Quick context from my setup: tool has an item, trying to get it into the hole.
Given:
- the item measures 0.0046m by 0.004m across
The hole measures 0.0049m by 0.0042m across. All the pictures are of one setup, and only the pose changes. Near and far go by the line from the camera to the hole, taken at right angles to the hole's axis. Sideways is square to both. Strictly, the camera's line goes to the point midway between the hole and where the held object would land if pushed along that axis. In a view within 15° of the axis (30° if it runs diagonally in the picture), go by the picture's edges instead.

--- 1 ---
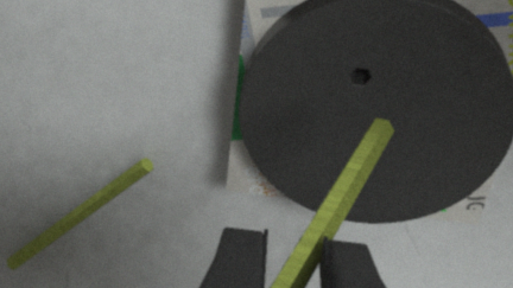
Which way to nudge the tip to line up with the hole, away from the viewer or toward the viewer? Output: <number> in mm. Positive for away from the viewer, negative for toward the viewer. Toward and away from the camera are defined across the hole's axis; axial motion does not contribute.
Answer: 6

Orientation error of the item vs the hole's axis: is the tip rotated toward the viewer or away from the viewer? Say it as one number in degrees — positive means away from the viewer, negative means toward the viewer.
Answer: 5

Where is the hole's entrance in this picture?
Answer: (360,77)

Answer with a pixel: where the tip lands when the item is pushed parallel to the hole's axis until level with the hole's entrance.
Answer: (376,52)

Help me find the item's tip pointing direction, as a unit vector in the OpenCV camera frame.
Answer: [0.41, -0.43, 0.81]

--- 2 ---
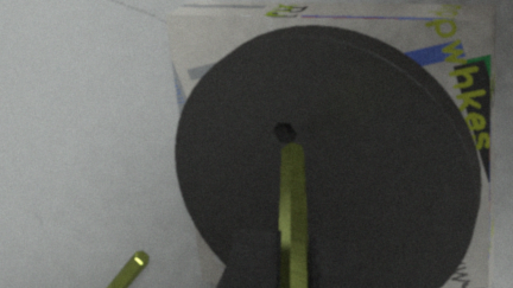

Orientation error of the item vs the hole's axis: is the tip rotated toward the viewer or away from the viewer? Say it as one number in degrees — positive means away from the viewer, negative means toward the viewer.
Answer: 15

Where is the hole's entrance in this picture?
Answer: (284,134)

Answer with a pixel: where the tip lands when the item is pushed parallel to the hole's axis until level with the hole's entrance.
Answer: (301,141)

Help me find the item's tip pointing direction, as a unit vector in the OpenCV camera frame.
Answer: [0.01, -0.28, 0.96]

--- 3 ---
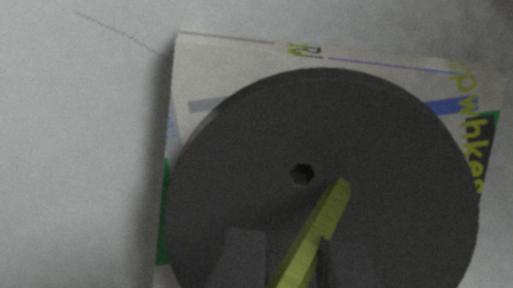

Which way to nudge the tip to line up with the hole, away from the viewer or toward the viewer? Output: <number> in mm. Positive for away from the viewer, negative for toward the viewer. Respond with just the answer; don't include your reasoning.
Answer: -2

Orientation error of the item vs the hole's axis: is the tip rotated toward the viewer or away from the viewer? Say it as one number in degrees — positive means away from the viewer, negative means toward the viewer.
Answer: 13

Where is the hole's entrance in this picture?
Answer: (302,175)

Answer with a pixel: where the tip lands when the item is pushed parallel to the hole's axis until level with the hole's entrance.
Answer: (338,180)

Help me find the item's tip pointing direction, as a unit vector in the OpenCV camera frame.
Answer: [0.21, -0.09, 0.97]

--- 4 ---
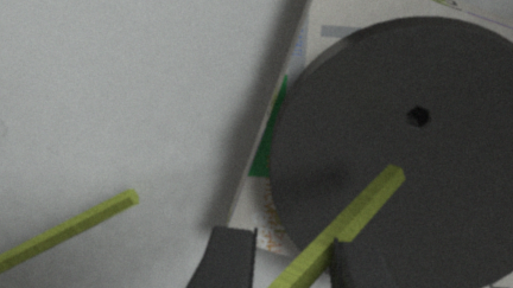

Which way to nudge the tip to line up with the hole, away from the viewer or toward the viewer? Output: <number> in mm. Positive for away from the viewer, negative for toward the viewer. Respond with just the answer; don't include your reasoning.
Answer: -4

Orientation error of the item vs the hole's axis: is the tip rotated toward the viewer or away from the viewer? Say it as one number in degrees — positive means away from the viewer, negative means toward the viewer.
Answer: 15

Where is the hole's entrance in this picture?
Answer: (418,118)

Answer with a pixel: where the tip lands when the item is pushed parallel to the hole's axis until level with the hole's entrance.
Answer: (386,146)

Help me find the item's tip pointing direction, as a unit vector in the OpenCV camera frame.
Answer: [0.43, -0.18, 0.88]

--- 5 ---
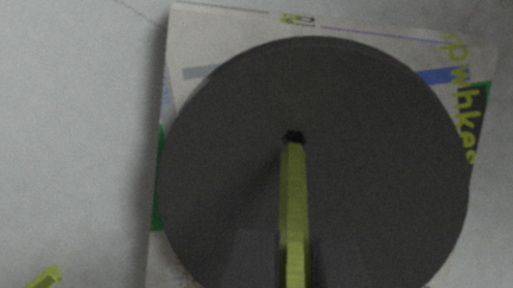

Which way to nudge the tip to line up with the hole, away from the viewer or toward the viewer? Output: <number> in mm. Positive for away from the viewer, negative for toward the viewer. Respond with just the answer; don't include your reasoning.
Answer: 0

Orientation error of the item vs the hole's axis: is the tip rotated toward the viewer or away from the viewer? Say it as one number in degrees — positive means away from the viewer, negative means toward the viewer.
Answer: 0

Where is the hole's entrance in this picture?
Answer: (293,141)

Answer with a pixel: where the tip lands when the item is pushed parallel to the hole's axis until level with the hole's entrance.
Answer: (293,141)

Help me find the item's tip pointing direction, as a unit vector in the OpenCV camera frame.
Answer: [0.01, -0.28, 0.96]

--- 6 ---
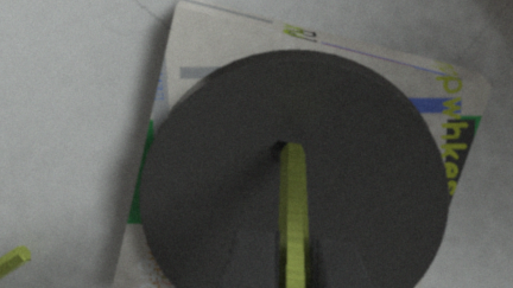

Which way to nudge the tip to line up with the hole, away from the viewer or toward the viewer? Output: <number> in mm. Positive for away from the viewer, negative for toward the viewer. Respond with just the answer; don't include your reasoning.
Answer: 3

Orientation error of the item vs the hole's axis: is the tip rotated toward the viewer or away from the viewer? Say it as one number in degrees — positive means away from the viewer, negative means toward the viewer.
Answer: 0

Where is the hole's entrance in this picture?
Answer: (281,152)

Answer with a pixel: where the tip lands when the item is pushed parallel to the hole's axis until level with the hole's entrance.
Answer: (293,140)

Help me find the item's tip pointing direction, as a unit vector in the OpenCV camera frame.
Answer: [0.01, -0.28, 0.96]

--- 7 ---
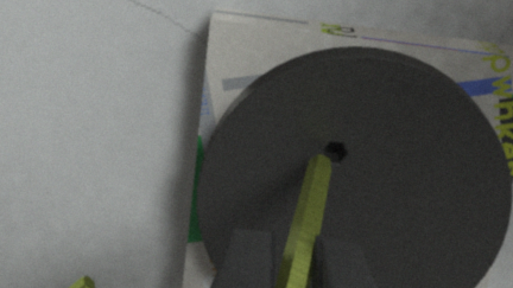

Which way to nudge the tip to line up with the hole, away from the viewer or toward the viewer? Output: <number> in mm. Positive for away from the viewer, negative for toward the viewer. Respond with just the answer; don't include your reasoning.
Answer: 0

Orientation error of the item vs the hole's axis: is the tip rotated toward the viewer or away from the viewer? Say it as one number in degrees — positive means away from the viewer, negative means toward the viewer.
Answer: 4

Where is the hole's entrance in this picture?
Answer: (334,153)

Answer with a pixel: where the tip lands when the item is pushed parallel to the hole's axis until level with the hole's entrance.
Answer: (319,156)

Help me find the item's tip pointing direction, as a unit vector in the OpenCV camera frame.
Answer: [0.13, -0.22, 0.97]
